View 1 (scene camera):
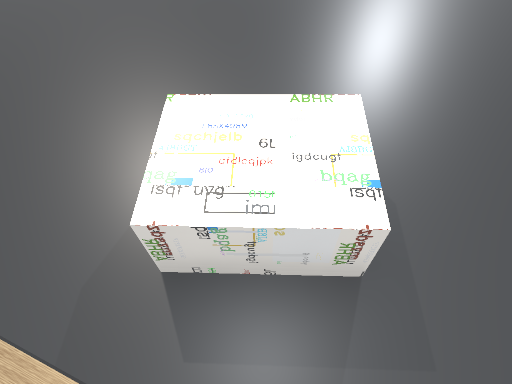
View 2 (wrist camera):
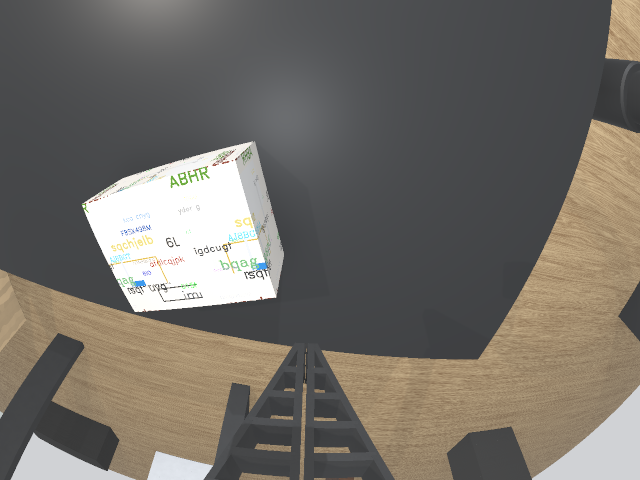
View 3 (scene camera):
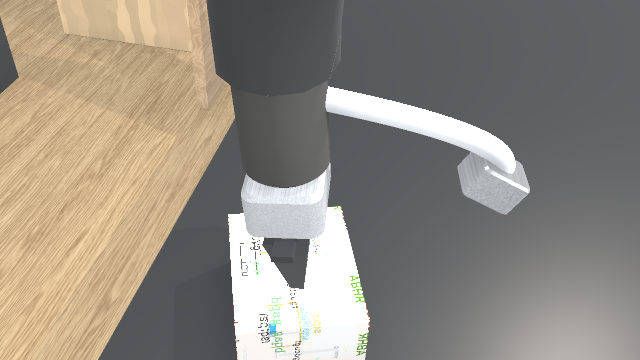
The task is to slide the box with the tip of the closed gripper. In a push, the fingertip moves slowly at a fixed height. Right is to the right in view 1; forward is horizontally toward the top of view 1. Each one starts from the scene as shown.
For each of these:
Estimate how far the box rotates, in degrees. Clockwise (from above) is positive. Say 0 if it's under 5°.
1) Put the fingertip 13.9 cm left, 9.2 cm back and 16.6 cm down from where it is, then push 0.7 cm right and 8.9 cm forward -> 14
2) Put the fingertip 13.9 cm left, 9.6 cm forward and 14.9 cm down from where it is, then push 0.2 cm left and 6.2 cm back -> -12
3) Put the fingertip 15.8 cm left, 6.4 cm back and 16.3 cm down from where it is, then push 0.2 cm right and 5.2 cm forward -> 18
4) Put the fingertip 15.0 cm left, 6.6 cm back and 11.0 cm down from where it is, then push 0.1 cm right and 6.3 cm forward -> 19
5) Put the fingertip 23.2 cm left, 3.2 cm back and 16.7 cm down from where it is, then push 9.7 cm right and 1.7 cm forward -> -23
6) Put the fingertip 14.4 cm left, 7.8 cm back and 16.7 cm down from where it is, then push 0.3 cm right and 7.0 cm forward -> 16
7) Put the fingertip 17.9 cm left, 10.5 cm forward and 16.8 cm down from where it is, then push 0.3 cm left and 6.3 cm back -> -26
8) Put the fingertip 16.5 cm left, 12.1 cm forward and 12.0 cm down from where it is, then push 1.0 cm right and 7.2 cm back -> -12
